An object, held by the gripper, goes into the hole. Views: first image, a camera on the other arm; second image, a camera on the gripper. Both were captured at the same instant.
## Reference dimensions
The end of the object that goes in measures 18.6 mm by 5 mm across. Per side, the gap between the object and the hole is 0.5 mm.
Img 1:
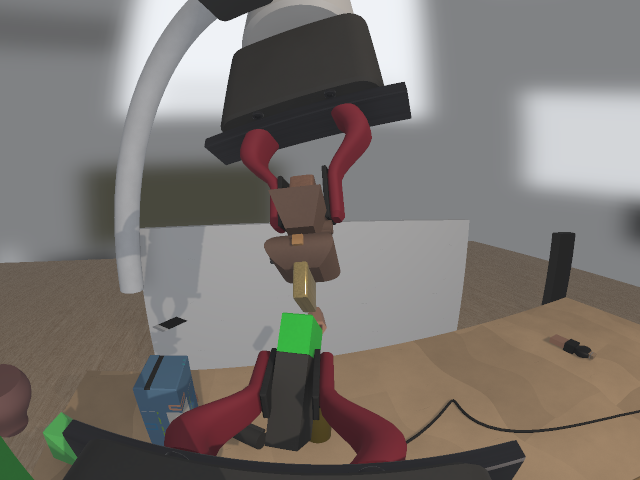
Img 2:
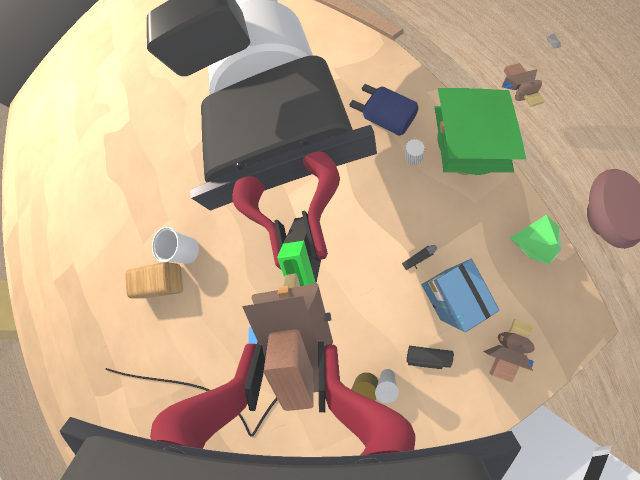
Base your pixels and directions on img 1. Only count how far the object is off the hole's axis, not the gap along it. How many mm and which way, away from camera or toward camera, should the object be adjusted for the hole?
2.2 mm toward the camera.
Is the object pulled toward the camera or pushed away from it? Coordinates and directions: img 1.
pushed
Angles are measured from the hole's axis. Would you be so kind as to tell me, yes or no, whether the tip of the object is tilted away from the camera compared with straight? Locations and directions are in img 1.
No
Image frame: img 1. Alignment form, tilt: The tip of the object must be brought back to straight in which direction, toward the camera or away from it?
The tip must be brought back 2° away from the camera.
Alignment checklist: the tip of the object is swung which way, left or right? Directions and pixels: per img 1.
right
